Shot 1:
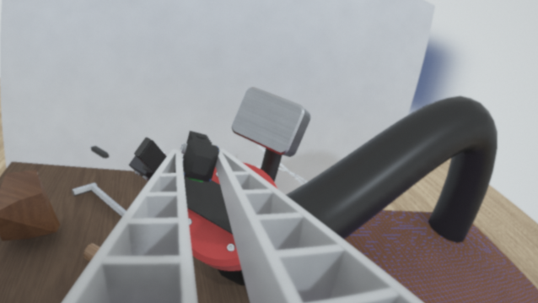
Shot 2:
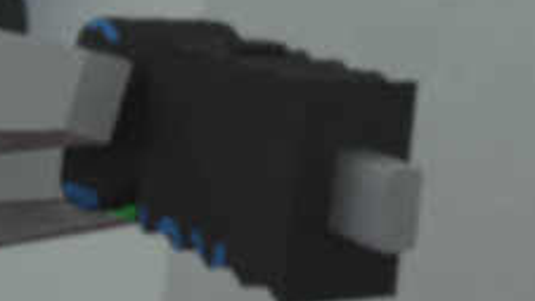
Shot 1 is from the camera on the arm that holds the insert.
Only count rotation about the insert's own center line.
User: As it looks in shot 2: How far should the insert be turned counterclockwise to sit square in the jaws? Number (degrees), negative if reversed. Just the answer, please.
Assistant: -14.9
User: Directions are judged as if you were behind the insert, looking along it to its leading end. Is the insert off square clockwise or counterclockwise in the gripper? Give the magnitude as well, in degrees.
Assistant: 14.9° clockwise
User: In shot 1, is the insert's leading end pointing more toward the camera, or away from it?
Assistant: away
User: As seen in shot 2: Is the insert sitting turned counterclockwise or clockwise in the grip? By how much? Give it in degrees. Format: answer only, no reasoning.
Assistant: 14.9° counterclockwise
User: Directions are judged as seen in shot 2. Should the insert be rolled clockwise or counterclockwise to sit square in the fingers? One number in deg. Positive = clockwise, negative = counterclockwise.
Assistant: +14.9
